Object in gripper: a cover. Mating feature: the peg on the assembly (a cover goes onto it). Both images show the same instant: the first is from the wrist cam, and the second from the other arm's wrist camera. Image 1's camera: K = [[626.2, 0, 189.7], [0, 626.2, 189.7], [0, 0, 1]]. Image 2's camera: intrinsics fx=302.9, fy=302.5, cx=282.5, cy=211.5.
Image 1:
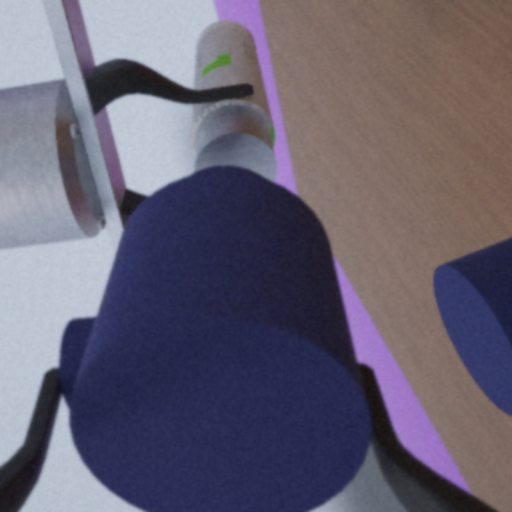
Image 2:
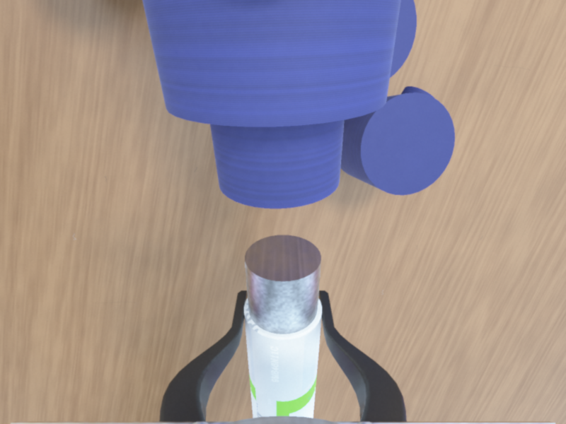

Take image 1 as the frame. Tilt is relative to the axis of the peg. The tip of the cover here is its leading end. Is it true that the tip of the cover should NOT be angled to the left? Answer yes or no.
no
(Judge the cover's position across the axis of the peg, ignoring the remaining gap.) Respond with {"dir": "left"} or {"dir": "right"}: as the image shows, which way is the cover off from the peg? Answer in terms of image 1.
{"dir": "left"}
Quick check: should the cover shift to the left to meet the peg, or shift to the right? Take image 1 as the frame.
It should shift to the right.
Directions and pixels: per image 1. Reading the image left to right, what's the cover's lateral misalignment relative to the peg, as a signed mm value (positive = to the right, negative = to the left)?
-4 mm
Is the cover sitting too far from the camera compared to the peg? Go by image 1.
No
